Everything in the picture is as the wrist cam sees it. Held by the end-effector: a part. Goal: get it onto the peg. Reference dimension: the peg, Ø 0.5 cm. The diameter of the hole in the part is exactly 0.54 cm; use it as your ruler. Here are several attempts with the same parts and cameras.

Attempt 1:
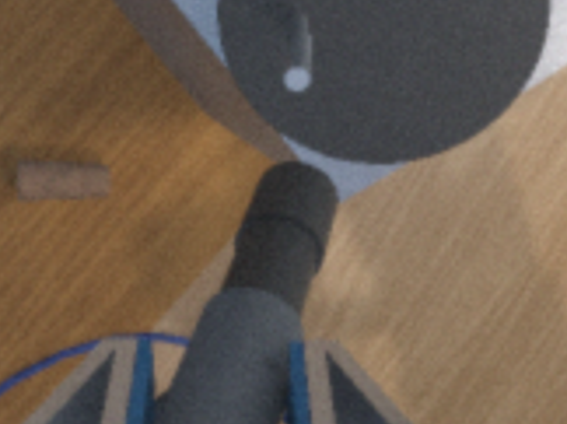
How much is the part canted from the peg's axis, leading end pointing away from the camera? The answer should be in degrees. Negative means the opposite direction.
-1
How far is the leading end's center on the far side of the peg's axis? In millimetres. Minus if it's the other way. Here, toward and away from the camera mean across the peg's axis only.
-2.1
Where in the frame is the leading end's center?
x=297, y=196
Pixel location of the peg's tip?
x=297, y=79

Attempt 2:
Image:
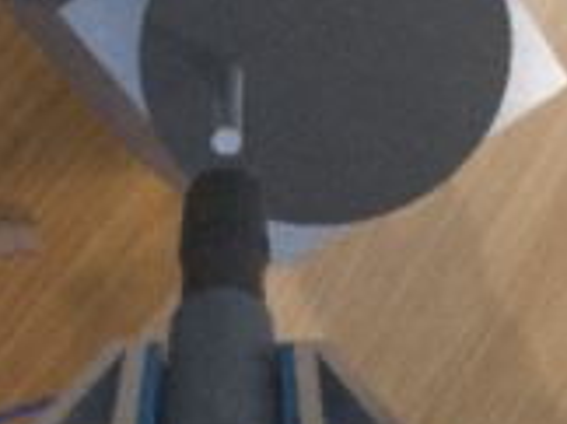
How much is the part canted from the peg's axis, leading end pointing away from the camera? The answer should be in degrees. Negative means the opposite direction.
0
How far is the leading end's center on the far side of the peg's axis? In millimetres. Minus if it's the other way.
0.0
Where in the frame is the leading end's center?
x=225, y=203
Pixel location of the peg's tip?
x=226, y=141

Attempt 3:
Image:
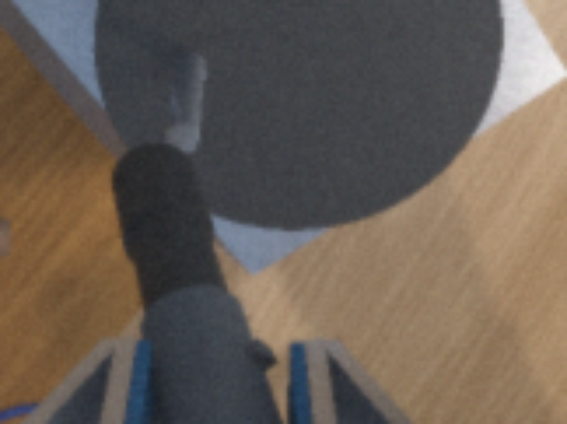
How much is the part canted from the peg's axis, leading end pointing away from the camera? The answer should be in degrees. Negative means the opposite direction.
-5
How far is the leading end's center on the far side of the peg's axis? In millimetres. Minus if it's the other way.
2.5
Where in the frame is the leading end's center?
x=152, y=176
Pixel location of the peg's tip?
x=182, y=139

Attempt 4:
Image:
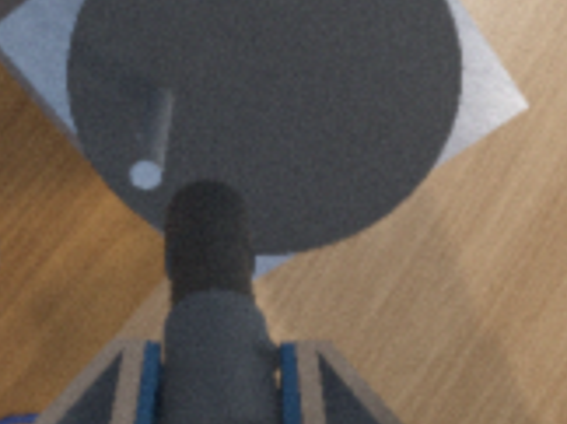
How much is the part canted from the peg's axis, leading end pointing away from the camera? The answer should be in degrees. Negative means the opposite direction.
4
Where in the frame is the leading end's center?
x=206, y=215
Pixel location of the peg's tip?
x=145, y=175

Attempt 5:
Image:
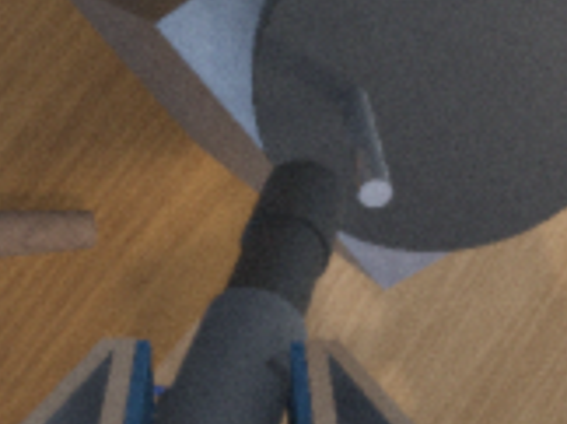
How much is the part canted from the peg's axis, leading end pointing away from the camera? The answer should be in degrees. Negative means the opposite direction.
4
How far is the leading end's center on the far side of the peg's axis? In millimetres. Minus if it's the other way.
-3.4
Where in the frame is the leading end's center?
x=305, y=194
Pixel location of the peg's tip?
x=375, y=193

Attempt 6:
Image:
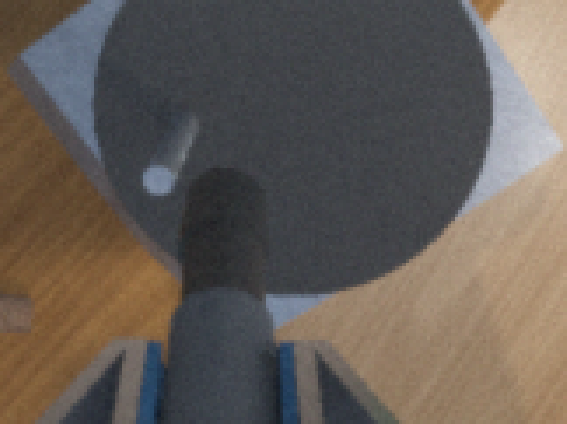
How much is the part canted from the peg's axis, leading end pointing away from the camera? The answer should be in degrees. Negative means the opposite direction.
-6
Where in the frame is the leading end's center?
x=225, y=203
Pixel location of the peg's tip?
x=158, y=180

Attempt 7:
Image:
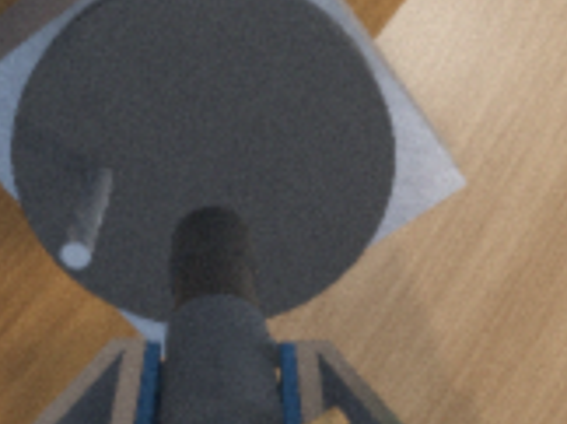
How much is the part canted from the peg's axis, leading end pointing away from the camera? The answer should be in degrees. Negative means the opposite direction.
8
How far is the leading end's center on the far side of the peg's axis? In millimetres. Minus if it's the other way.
-13.3
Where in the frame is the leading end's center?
x=212, y=243
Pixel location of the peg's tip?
x=75, y=255

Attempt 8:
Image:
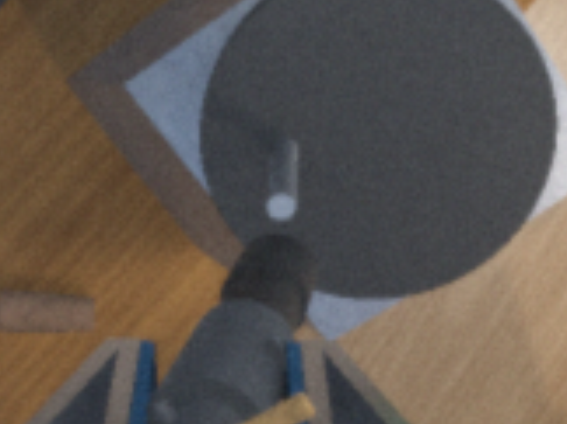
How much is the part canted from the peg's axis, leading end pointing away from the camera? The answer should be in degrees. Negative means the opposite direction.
10
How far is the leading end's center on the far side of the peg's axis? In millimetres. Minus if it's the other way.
0.0
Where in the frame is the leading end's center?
x=277, y=271
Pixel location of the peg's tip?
x=281, y=207
